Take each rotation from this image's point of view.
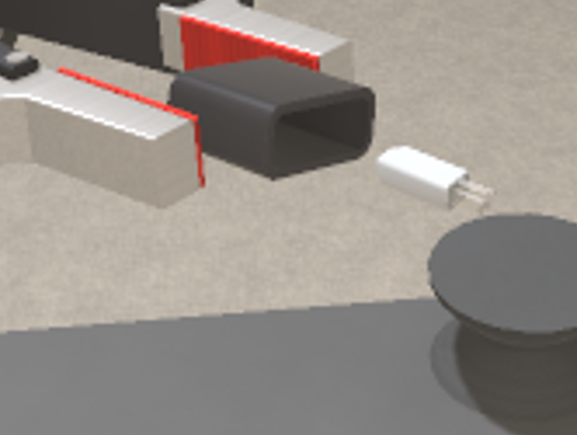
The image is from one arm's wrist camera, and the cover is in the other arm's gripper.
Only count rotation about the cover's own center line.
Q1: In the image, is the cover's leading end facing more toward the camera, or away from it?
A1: toward

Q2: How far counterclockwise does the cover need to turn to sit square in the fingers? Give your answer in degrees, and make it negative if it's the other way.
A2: 14
